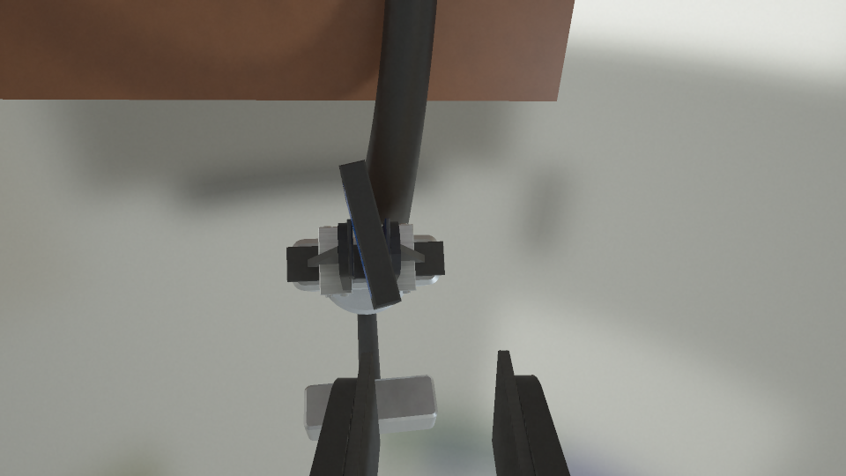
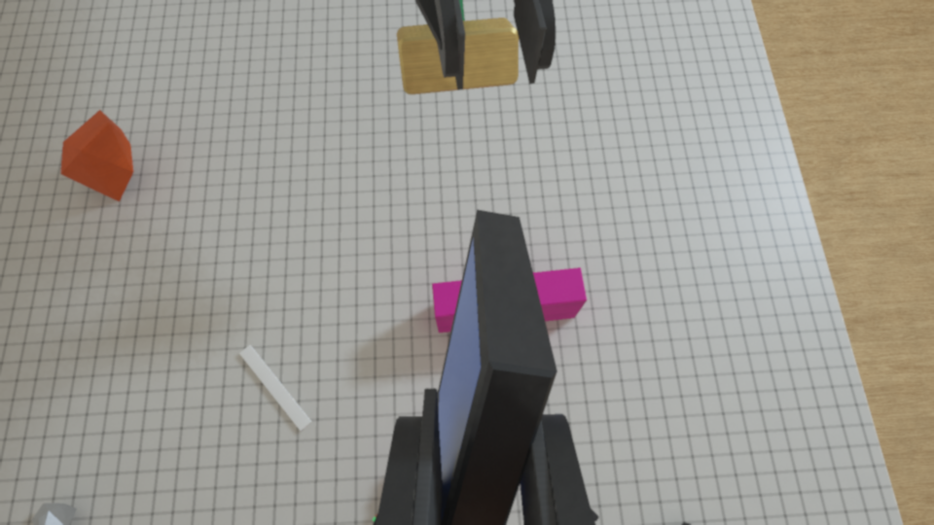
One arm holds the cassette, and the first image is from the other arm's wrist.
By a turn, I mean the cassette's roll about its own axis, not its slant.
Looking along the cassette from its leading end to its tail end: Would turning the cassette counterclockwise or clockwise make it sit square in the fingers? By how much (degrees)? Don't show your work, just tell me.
Clockwise, 12°
